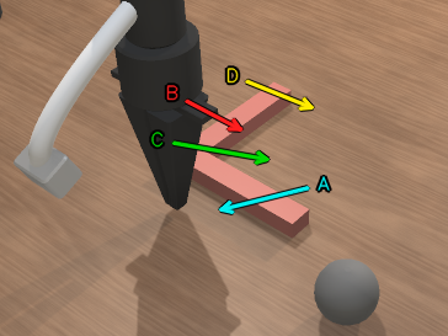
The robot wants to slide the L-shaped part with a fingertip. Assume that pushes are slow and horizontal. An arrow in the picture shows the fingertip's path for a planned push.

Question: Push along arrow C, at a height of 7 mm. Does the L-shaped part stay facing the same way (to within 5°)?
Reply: Yes
